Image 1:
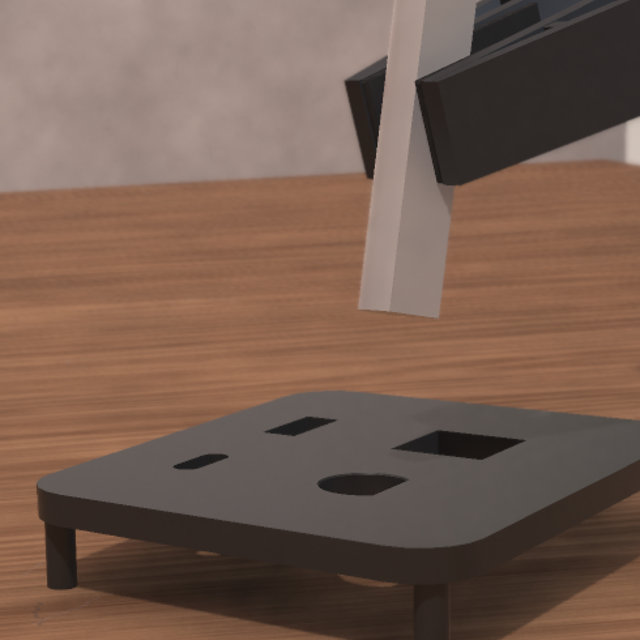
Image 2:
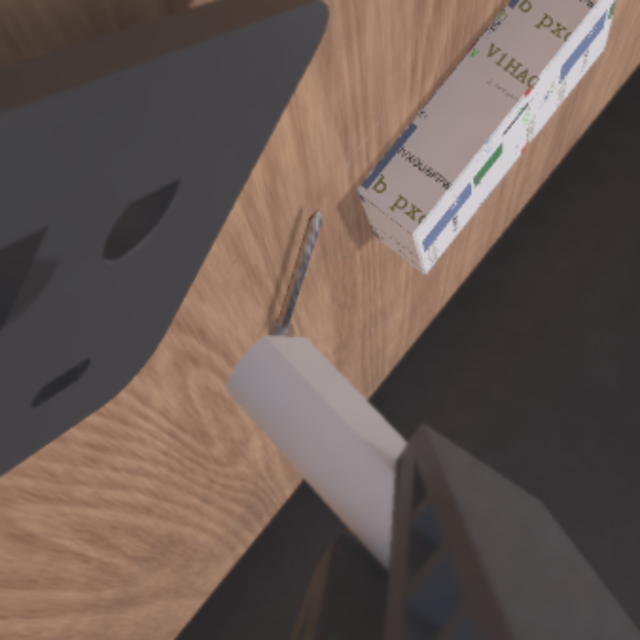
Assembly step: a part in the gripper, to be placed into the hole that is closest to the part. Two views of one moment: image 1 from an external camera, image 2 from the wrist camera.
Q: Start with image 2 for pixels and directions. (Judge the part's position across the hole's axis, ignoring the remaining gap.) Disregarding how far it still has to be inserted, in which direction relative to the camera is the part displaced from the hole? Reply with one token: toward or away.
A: toward
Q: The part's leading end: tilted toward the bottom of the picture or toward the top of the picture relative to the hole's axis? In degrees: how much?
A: up, 8°
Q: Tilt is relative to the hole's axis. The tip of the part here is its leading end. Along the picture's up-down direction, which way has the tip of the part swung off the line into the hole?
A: Upward
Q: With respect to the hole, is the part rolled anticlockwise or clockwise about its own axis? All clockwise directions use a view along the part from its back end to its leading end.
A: clockwise
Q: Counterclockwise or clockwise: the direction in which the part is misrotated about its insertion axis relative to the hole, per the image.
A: clockwise
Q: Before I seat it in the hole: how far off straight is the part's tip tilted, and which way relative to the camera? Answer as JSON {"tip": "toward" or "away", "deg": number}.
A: {"tip": "away", "deg": 11}
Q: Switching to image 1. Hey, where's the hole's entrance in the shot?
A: (364, 483)
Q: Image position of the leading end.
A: (398, 314)
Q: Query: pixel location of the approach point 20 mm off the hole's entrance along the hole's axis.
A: (364, 358)
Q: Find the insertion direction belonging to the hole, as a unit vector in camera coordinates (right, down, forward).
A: [0.04, 0.98, 0.21]
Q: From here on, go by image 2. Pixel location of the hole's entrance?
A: (143, 217)
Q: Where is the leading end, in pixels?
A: (268, 358)
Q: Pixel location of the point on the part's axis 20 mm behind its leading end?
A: (377, 476)
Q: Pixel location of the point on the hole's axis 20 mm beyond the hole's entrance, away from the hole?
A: (262, 311)
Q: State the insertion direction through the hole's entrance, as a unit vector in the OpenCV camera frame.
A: [-0.79, -0.60, 0.15]
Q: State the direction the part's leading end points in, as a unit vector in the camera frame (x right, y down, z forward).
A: [-0.67, -0.65, 0.35]
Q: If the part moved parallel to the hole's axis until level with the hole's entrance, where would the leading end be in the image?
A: (107, 230)
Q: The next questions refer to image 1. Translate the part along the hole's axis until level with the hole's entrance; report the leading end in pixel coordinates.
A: (398, 473)
